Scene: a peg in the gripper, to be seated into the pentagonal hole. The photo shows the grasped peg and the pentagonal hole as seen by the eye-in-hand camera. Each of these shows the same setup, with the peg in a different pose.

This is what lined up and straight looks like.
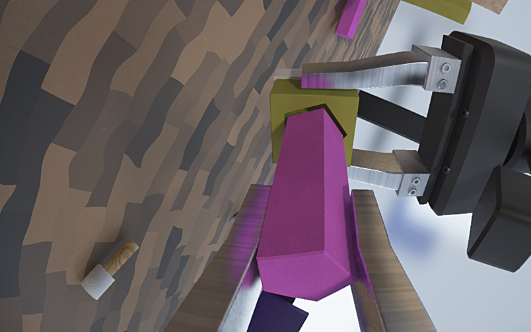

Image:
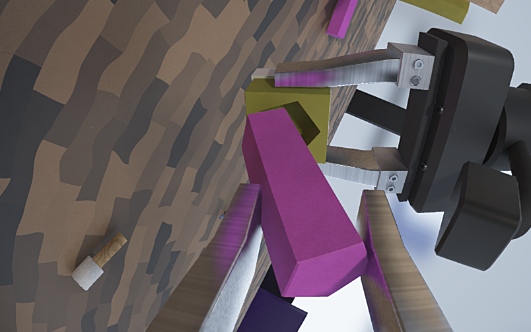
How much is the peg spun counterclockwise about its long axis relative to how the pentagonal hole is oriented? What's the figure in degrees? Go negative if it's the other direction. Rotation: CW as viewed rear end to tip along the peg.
-15
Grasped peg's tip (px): (268, 132)

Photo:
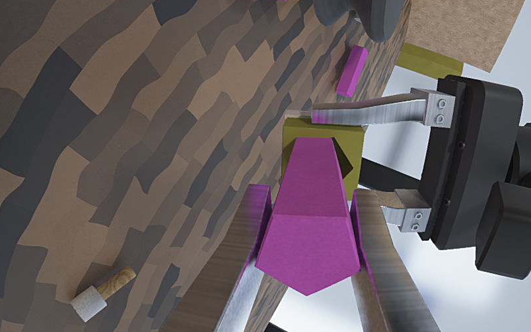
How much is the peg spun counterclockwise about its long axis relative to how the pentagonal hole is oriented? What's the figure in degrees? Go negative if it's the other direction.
-16
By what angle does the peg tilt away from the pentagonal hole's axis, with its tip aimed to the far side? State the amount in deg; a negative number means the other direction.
3
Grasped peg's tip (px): (313, 159)

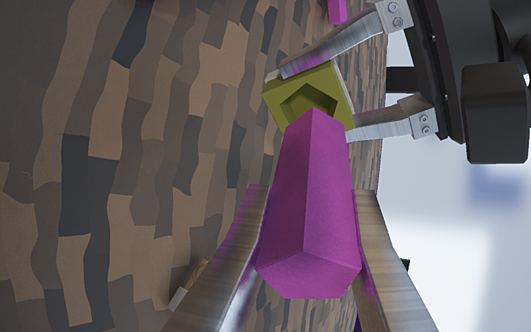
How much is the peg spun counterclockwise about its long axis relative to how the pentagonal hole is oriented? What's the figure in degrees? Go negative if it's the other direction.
0
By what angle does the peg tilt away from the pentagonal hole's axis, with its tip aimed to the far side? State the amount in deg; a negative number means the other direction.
0
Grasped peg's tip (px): (315, 133)

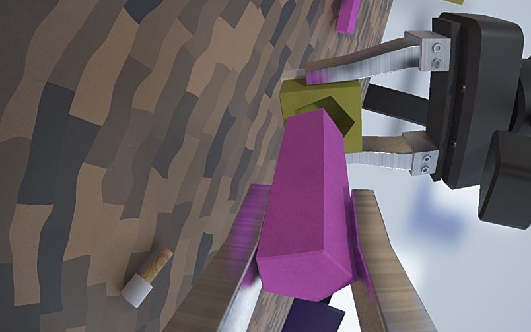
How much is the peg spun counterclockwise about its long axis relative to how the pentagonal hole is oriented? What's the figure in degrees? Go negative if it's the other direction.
-7
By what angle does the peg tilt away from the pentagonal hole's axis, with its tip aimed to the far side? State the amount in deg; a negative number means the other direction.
0
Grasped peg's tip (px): (312, 133)

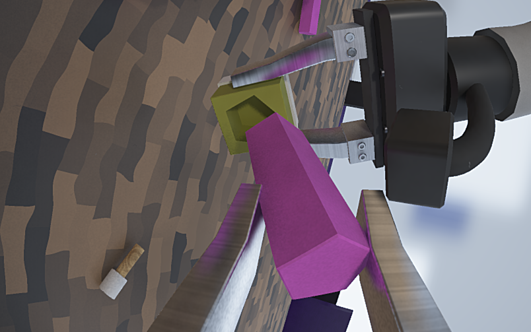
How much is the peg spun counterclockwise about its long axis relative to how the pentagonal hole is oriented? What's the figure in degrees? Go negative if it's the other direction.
0
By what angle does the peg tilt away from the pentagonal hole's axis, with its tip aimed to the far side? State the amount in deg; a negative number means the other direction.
7
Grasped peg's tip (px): (273, 139)
